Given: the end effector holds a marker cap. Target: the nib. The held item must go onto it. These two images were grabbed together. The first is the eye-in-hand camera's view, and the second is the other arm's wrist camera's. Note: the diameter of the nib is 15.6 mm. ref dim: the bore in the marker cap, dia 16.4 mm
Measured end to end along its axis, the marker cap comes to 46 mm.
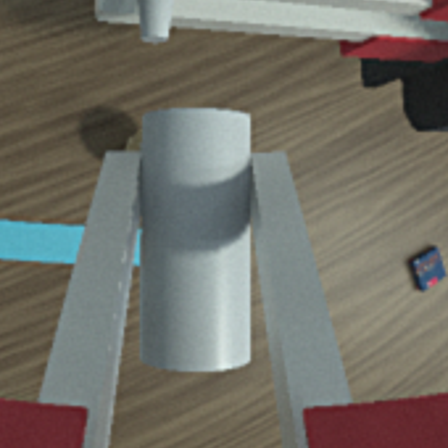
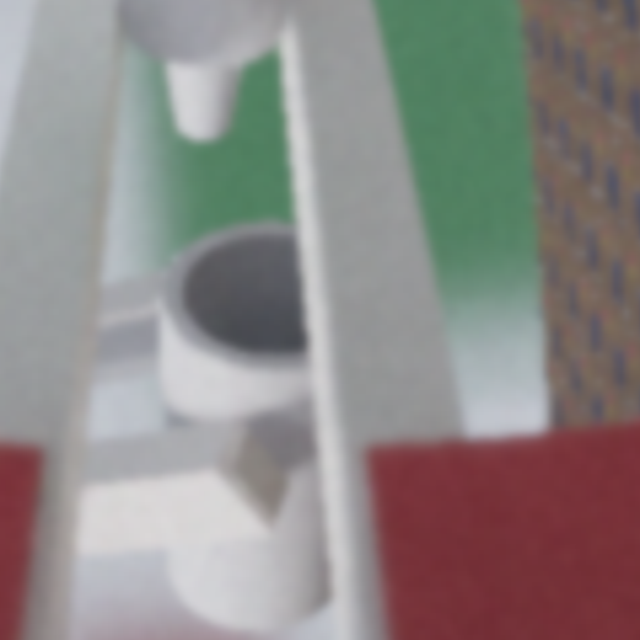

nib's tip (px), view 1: (154, 39)
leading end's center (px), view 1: (196, 116)
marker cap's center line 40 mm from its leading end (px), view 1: (195, 328)
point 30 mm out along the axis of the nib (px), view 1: (151, 208)
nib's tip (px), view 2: (204, 123)
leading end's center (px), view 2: (272, 291)
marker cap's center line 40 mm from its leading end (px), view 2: (260, 532)
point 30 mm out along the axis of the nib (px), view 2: (204, 342)
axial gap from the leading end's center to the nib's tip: 12.5 mm
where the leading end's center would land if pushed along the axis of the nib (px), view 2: (276, 190)
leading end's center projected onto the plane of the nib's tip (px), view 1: (196, 51)

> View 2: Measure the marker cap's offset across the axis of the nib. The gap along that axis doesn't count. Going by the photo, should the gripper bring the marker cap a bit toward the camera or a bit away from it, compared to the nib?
A bit away from the camera, 9.5 mm.

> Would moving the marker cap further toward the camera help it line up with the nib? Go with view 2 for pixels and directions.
No

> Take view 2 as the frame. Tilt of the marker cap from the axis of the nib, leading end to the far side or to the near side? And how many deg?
0 degrees

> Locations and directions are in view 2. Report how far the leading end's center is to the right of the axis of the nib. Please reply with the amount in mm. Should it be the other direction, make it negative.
+6.4

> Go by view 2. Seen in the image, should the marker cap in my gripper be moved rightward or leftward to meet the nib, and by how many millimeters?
Leftward, 6.4 mm
